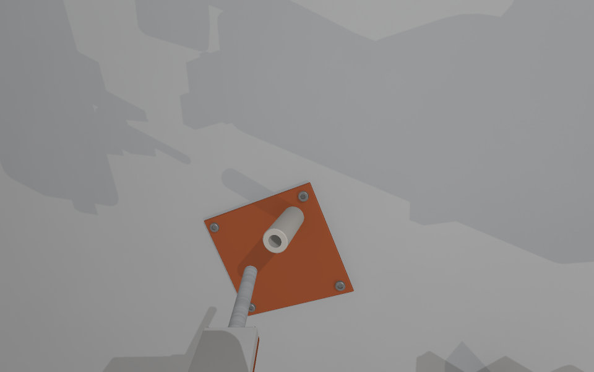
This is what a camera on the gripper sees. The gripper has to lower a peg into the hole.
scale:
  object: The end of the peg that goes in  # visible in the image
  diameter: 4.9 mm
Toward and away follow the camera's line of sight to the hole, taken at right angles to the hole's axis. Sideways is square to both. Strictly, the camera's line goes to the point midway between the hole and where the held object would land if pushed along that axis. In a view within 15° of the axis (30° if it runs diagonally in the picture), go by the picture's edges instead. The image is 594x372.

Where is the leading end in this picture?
(250,271)
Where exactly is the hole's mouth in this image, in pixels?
(274,241)
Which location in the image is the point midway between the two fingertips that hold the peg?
(236,355)
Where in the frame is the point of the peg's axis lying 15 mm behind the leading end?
(243,300)
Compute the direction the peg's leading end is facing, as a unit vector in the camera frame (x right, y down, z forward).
[0.03, -0.39, 0.92]
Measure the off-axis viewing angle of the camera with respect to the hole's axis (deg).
30
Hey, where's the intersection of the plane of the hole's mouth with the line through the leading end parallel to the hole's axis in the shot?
(269,246)
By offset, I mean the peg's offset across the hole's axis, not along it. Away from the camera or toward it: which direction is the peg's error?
Away from the camera.
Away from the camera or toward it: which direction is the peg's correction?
Toward the camera.
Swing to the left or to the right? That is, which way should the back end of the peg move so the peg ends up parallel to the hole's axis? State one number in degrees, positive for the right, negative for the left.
-15
